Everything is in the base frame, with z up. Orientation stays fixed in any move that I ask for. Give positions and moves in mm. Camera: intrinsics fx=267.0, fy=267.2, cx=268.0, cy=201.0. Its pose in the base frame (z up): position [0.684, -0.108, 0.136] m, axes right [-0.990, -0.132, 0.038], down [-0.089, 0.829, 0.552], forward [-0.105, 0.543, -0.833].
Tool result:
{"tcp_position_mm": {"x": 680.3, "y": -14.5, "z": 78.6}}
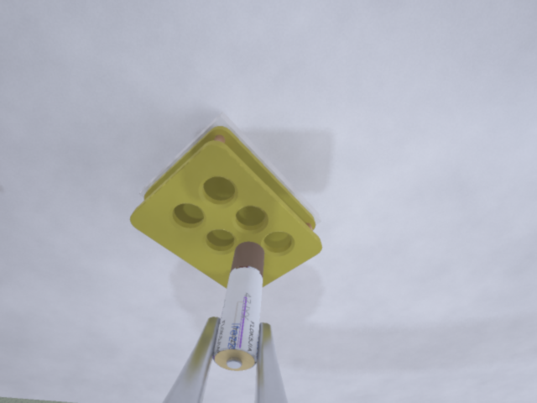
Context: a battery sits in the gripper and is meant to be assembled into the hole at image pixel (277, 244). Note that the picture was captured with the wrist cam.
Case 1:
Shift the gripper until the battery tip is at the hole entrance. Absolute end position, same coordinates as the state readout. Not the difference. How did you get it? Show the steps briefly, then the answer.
Now at {"x": 680.3, "y": -14.5, "z": 78.6}
Move by {"x": -14.6, "y": 1.9, "z": -9.3}
x: 680.3 - 14.6 = 665.7
y: -14.5 + 1.9 = -12.6
z: 78.6 - 9.3 = 69.3
So: {"x": 665.7, "y": -12.6, "z": 69.3}

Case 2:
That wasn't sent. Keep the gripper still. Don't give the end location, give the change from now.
{"x": 0.0, "y": 0.0, "z": 0.0}
